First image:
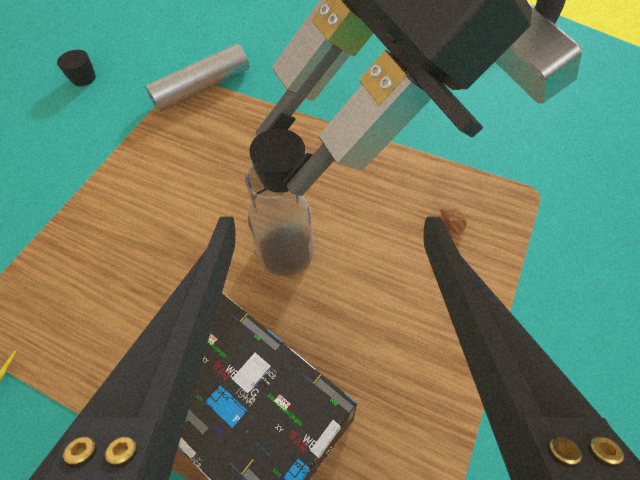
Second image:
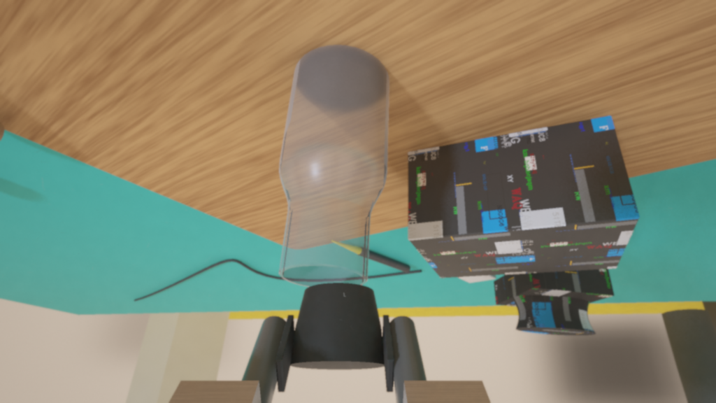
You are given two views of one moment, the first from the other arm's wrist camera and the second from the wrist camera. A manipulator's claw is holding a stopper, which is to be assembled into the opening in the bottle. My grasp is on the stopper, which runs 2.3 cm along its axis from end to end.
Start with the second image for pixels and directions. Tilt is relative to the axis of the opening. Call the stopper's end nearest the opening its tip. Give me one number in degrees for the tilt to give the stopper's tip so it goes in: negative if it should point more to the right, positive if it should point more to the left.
-3°
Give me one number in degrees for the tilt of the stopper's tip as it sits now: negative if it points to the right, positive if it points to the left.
+3°
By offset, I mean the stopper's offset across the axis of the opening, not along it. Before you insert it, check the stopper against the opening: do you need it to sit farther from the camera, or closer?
Farther
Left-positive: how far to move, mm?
6 mm
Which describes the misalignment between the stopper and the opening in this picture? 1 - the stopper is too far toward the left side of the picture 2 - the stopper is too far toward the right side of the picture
2
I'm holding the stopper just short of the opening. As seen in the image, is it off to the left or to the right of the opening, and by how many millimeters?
To the right, 6 mm
